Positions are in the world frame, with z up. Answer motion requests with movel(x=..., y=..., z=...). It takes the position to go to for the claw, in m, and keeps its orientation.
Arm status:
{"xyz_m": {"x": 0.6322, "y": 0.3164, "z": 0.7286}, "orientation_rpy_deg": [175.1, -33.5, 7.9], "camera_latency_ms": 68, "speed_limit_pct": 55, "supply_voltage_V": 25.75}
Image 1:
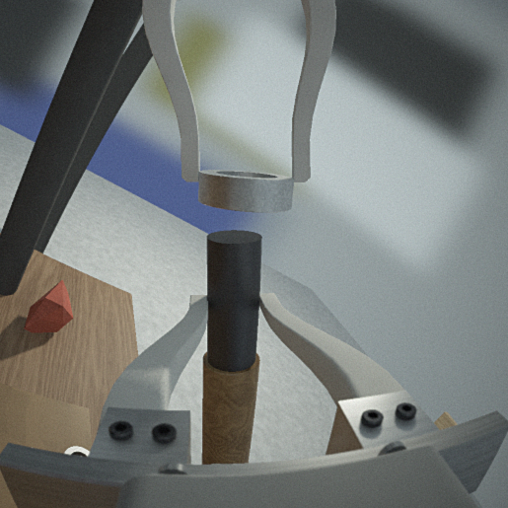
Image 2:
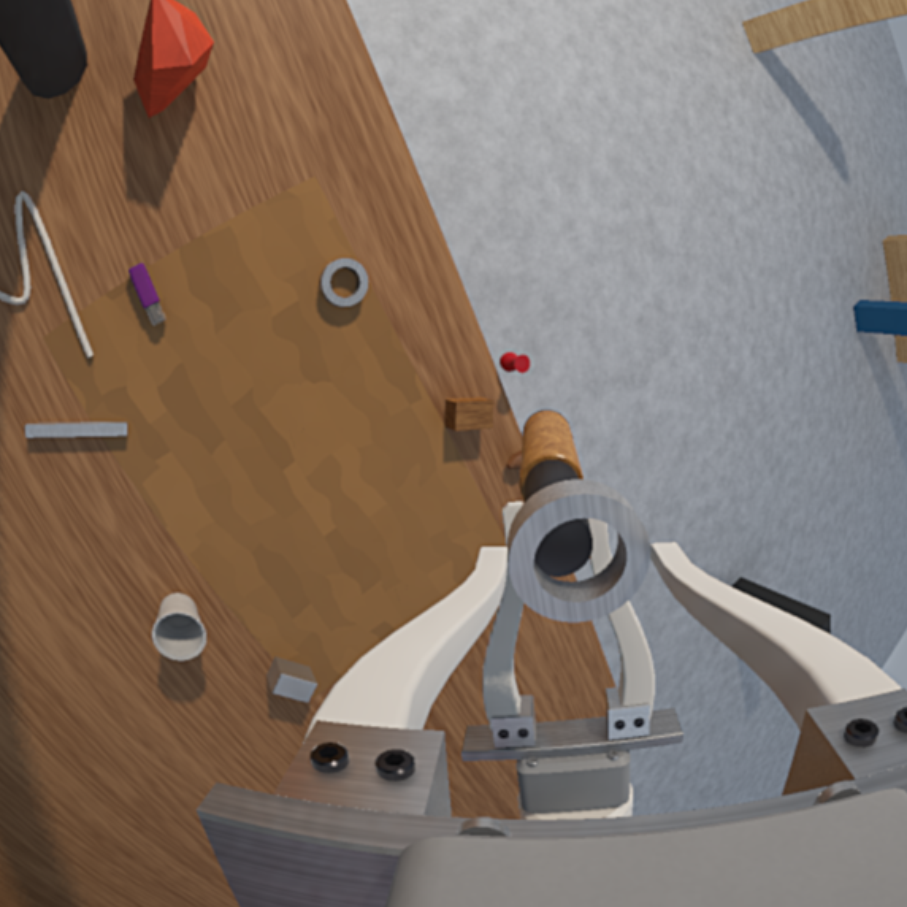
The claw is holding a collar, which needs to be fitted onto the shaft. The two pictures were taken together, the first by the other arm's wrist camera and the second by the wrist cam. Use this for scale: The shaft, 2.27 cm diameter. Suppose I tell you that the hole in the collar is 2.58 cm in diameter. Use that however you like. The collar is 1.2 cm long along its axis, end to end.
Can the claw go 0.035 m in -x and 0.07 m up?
movel(x=0.5972, y=0.3164, z=0.7986)

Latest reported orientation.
[175.1, -33.5, 7.9]
